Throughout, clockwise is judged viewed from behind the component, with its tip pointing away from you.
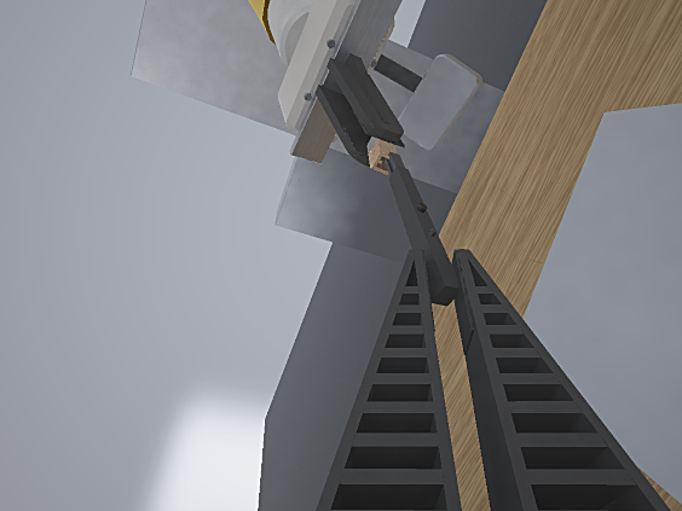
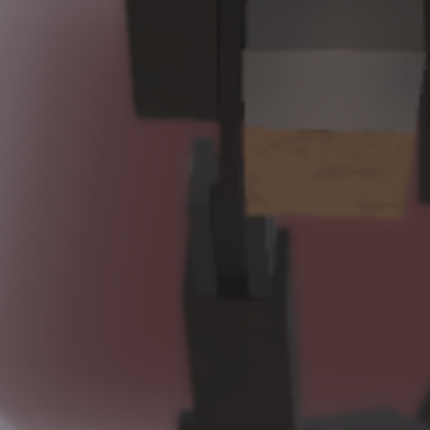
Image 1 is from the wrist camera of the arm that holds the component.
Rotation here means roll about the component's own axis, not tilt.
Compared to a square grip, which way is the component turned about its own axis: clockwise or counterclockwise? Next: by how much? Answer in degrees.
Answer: 27 deg clockwise

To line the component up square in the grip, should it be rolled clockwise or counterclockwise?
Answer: counterclockwise
